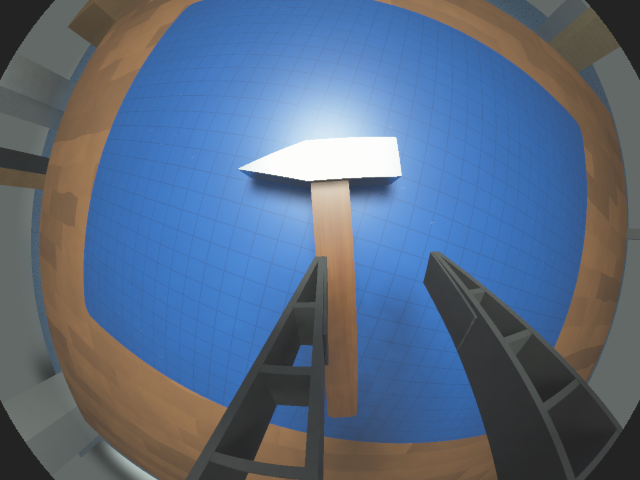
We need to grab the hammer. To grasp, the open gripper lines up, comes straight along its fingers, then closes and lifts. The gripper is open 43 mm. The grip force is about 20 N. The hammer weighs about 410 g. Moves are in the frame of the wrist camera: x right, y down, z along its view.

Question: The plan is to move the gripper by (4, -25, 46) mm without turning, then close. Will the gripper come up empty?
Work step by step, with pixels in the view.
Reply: Open fingertips: (330, 221) and (398, 219)
Their height above the table: 11 mm
Way in: a finger hits the hammer at (329, 242).
Answer: Yes
